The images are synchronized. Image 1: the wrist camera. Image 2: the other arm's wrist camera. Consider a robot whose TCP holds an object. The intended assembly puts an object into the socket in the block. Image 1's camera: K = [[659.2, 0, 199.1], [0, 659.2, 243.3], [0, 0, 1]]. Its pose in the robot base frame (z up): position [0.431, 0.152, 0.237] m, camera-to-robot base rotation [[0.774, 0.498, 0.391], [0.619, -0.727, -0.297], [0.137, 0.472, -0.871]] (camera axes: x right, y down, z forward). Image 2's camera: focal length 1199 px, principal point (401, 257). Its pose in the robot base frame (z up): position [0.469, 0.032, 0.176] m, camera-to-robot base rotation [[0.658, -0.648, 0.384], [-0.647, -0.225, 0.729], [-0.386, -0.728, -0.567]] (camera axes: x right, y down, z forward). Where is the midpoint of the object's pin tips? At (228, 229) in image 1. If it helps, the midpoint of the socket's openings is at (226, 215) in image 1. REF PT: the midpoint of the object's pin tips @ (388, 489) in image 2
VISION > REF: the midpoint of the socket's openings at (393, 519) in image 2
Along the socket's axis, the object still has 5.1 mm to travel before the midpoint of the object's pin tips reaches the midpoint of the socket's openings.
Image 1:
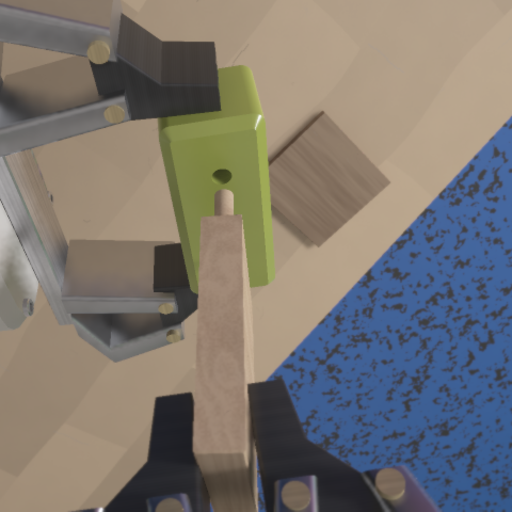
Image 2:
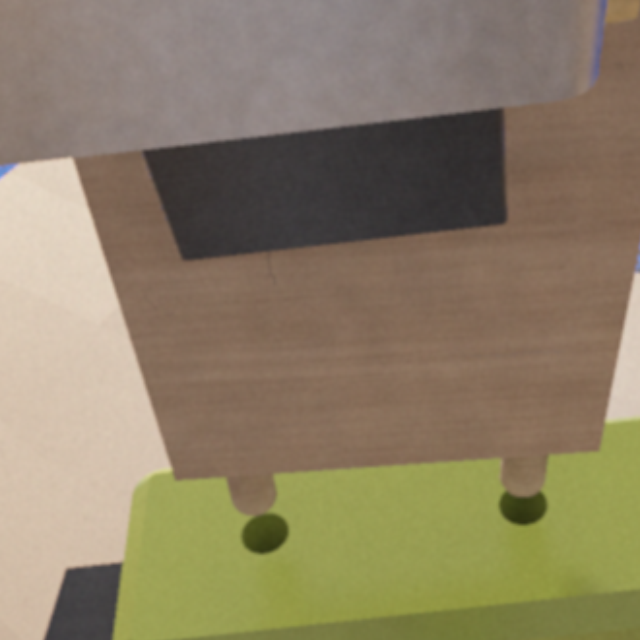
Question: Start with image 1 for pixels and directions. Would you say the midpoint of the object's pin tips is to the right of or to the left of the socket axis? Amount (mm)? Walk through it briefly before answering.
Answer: Leading end at (228, 229), socket at (226, 215)
Gap along the axis ≈ 5.1 mm
Pushed straight in, it lands at (226, 215)
Its miss has a component of 0.5 px left
Scale that way ≈ 3.98 px/mm
Offset = 0.5 / 3.98 = 0.1 mm
Answer: Left, 0.1 mm

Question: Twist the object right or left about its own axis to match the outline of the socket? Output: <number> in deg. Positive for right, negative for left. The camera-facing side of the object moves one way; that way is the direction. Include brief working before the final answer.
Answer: Across its leading end, its midline runs from (220, 230) to (237, 229)
Matched to the socket, that would run from (220, 230) to (237, 229)
So it's rolled about 0°
Answer: 0

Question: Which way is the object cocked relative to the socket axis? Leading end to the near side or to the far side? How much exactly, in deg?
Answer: Near side, 4 degrees

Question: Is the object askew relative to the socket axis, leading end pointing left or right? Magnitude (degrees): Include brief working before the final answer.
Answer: Leading end at (228, 229)
50 mm back along its center line: (229, 421)
If it were straight, that would be at (259, 410)
The difference has a component of 31.8 px left
At about 5.11 px/mm, that's 31.8 / 5.11 = 6.2 mm
Its tail end leans asin(6.2 / 50) = 7° that way, so its leading end points right
Answer: Right, 7 degrees
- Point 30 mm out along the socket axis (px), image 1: (242, 308)
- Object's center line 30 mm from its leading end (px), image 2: (378, 291)
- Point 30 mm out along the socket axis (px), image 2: (355, 304)
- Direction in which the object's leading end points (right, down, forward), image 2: [0.02, 0.65, 0.76]
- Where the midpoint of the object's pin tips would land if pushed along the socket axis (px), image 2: (394, 520)

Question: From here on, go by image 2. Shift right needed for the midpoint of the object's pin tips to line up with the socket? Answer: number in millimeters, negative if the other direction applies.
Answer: 0.0

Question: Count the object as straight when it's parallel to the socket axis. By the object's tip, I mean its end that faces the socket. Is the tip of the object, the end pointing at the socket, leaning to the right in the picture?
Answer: No

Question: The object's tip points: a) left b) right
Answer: a
